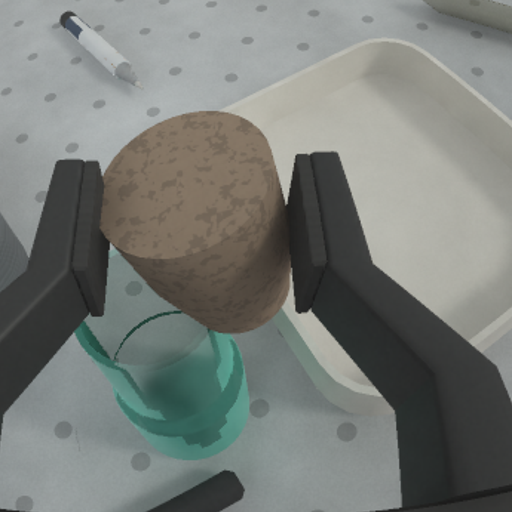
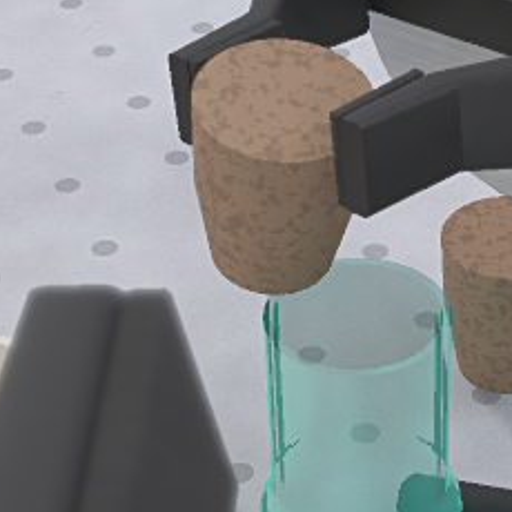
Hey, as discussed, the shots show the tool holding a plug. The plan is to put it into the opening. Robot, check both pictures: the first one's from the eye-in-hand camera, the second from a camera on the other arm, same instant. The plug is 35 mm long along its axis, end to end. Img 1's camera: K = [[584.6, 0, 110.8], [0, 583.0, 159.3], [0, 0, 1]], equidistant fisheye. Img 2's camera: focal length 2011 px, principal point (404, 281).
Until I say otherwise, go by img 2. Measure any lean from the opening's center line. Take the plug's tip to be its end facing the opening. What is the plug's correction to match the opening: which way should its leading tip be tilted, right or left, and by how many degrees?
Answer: Right, 5 degrees
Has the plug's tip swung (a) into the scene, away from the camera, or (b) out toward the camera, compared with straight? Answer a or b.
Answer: a
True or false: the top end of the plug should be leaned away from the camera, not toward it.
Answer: True
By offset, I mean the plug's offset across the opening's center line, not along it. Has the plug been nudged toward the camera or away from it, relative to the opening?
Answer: Away from it
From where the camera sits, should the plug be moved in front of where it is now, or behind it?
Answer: in front
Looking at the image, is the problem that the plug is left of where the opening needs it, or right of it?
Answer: It's left of it.
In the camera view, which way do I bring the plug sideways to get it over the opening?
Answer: To the right
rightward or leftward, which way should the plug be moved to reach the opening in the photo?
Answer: rightward
